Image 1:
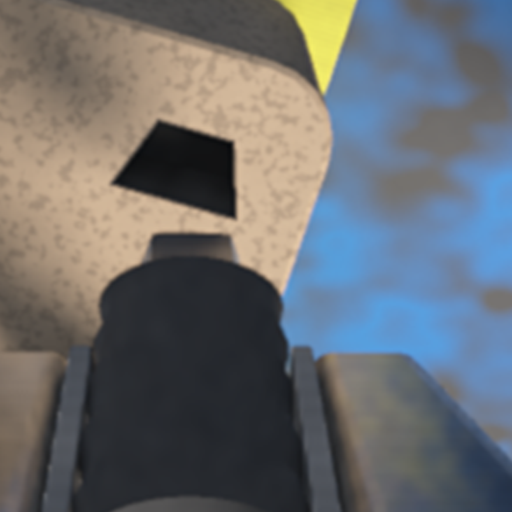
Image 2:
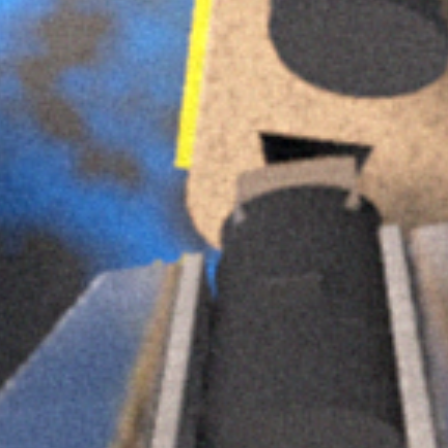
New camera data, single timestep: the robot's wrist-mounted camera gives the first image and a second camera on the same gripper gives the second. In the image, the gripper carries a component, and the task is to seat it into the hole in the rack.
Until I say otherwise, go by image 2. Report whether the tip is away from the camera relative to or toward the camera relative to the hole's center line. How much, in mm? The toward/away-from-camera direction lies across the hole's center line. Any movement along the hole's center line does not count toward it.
Toward, 4 mm
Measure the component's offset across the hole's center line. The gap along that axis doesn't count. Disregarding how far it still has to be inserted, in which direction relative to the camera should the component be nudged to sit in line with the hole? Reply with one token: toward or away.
away
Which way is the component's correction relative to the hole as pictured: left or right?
Right
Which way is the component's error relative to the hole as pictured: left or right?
Left
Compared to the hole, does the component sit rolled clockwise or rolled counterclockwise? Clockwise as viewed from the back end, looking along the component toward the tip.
Counterclockwise
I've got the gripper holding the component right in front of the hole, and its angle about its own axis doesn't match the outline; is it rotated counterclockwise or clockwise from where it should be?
It's rotated 16° counterclockwise from where it should be.
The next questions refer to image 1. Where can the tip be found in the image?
[191, 254]
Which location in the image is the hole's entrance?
[184, 166]
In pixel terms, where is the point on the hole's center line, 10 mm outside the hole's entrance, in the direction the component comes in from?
[184, 207]
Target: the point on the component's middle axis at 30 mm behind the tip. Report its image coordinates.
[191, 441]
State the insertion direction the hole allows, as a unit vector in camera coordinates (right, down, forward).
[0.00, -0.26, 0.97]
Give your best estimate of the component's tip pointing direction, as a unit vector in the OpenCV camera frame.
[0.00, -0.26, 0.97]
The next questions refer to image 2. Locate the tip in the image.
[300, 181]
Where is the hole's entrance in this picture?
[311, 170]
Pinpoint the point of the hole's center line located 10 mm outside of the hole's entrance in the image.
[312, 212]
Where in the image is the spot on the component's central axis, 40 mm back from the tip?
[301, 437]
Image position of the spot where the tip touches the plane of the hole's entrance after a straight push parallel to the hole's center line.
[300, 137]
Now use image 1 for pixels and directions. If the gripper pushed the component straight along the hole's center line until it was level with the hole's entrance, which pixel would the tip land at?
[191, 206]
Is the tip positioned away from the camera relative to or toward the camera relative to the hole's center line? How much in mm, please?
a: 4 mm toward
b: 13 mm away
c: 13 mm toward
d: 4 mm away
d
